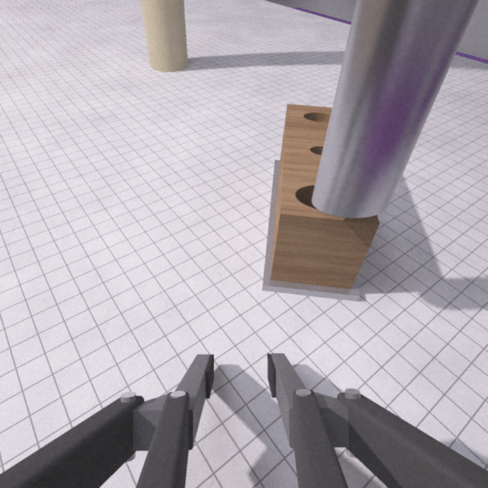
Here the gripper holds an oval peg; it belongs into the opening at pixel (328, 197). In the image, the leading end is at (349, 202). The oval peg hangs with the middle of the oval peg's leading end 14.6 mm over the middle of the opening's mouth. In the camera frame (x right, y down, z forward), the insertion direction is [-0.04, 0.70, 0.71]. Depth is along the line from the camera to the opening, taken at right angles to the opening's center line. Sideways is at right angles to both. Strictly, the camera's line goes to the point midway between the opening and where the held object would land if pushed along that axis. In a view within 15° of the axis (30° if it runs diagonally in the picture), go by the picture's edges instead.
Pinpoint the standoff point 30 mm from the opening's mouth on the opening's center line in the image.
(343, 144)

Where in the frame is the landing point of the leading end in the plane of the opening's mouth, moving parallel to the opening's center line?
(341, 227)

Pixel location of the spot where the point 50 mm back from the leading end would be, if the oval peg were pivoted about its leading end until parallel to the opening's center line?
(389, 82)

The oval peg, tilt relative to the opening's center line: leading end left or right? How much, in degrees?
0°

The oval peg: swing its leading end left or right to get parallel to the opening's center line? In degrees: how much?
0°

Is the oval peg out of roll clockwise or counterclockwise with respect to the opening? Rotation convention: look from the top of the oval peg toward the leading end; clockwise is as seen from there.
counterclockwise

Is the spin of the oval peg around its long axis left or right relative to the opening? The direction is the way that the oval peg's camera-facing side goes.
right

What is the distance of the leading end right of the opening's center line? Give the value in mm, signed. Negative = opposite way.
9.9

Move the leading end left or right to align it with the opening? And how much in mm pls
left, 9.9 mm

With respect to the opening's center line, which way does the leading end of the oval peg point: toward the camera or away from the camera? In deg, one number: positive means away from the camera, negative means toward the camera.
0

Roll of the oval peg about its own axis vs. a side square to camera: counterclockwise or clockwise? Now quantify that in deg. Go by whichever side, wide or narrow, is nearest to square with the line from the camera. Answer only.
counterclockwise, 30°

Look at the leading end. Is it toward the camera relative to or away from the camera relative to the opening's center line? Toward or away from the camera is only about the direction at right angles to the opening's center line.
toward

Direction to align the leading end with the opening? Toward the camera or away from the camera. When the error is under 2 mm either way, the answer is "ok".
away
